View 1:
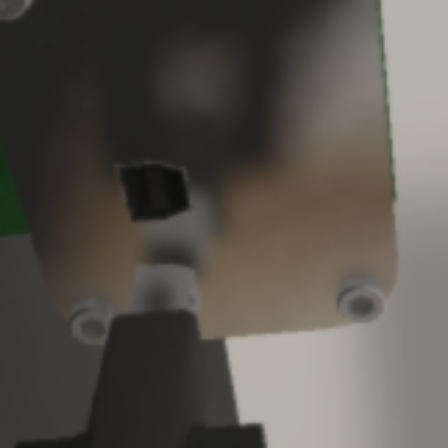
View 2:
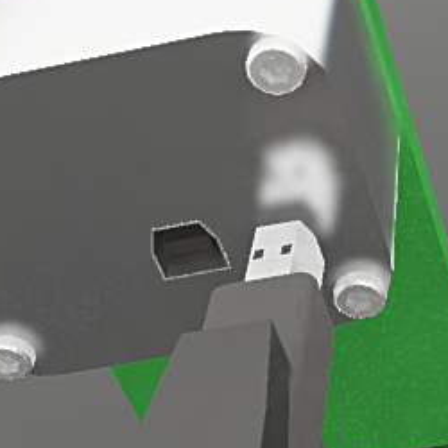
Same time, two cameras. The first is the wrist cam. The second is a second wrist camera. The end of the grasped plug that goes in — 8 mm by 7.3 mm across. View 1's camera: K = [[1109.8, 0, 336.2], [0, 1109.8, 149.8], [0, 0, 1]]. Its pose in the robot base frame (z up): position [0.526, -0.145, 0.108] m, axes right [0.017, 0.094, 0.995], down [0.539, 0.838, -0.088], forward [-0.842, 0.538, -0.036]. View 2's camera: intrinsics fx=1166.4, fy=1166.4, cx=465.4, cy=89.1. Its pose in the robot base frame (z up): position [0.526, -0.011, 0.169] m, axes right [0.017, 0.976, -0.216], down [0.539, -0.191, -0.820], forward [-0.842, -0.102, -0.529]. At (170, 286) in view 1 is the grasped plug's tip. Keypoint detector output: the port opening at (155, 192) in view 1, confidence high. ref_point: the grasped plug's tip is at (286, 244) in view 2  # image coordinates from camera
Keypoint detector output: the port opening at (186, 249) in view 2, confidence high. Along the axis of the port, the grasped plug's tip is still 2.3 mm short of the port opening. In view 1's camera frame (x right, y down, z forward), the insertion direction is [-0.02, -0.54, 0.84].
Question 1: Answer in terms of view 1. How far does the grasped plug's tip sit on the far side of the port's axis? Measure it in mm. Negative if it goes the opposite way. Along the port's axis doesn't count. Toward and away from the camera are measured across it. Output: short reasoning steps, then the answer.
View 1: tip at (170, 286), port at (155, 192)
View 2: tip at (286, 244), port at (186, 249)
Let g be the gap along the axis, d the offset away from view 1's camera, and s the offset to the right in view 1
s ≈ 4.1 mm
In view 1 it looks 12.0 mm out along the axis: 0.58 g + 0.81 d - 0.02 s = 12.0
In view 2 it looks -3.6 mm out along the axis: 0.67 g - 0.17 d - 0.73 s = -3.6
Solving: g = 2.4 mm, d = 13.2 mm
So: 13.2
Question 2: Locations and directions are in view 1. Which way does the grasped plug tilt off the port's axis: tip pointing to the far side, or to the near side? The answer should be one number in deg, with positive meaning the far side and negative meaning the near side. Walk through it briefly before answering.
If it were straight, the grasped plug would be seen about 40° from end-on
It's seen about 40° from end-on
Its tail end leans 40 - 40 = 0°
So: 0
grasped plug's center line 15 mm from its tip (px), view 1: (158, 364)
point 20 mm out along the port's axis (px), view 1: (134, 292)
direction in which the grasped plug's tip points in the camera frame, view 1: [-0.03, -0.53, 0.85]
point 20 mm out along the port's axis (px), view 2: (154, 362)
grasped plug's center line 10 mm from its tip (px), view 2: (276, 297)
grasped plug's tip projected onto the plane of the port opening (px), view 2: (288, 233)
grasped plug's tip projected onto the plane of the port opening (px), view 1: (171, 275)
